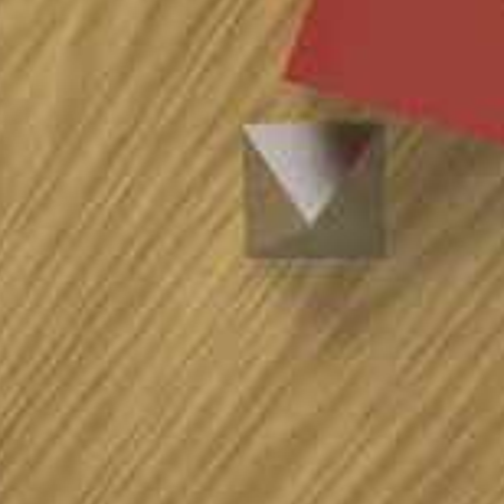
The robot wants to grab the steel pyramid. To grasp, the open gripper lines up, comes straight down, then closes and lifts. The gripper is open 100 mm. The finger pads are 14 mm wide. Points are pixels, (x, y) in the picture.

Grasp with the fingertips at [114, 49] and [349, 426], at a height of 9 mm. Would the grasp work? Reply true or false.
false
